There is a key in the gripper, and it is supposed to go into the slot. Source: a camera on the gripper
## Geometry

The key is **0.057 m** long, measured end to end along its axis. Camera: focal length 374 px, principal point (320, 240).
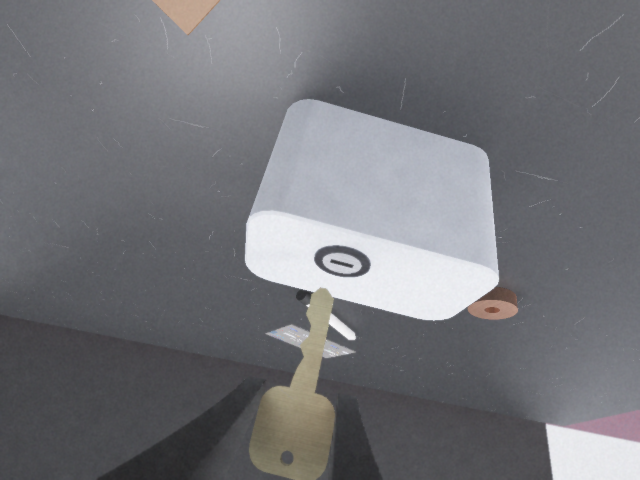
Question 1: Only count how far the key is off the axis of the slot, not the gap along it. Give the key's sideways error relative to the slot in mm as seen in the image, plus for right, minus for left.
-4.7 mm
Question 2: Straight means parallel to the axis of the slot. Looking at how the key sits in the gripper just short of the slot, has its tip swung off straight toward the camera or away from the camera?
Its tip has swung 12.1° toward the camera.
